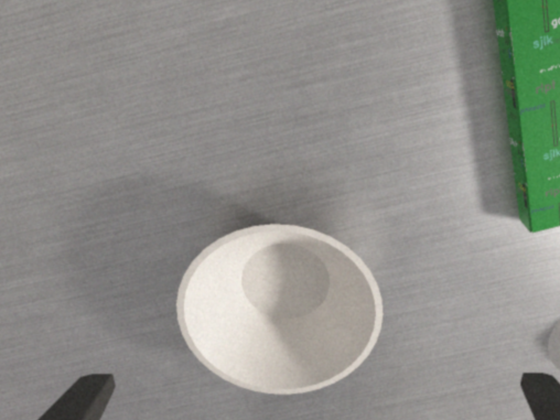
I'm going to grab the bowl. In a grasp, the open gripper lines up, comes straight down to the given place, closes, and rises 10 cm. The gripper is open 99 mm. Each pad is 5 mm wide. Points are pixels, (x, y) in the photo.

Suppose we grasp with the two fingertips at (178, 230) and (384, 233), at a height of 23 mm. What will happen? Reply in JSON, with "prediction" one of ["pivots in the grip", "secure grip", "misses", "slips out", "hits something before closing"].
{"prediction": "slips out"}
